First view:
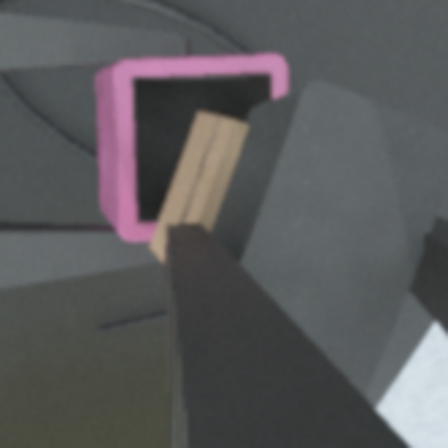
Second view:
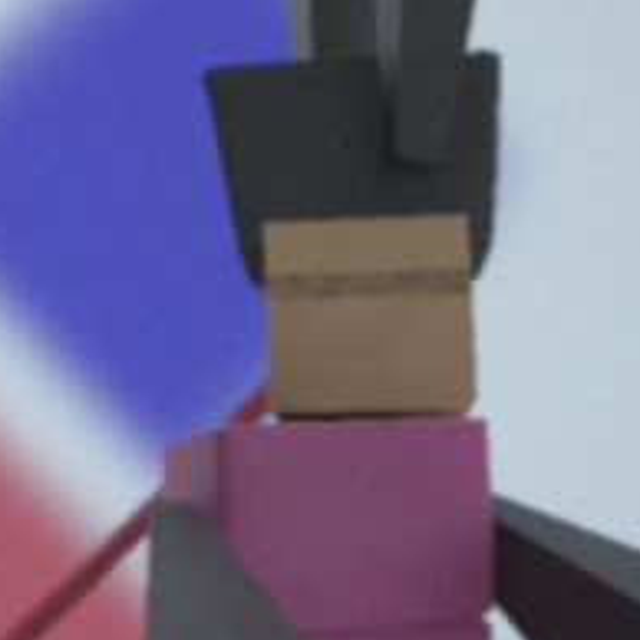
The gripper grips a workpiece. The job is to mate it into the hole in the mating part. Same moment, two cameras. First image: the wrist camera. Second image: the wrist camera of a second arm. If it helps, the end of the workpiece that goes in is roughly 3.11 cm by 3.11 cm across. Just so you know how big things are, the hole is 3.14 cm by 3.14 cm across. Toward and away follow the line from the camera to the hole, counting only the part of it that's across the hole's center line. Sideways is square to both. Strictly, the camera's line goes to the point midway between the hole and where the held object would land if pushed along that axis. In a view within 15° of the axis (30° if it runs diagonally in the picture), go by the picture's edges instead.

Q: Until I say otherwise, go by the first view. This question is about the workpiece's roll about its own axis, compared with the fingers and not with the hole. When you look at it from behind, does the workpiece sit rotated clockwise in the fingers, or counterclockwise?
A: clockwise
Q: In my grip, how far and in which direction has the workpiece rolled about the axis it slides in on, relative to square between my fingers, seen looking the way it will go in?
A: 22° clockwise
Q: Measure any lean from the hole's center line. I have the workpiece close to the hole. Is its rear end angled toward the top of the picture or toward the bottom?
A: Bottom
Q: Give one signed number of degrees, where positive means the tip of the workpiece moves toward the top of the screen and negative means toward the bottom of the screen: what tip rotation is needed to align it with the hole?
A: -3
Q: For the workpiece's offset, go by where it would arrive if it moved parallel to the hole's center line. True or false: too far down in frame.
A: True
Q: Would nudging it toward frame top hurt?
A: No
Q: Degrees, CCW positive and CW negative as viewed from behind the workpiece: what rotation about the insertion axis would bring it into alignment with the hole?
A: 22°
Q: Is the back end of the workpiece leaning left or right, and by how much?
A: Right, 2°
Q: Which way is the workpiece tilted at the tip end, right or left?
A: Left
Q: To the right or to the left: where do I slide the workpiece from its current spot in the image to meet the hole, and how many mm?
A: To the left, 6.7 mm
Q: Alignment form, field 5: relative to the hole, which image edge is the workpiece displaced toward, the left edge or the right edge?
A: Right edge
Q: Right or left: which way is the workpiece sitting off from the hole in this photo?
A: right
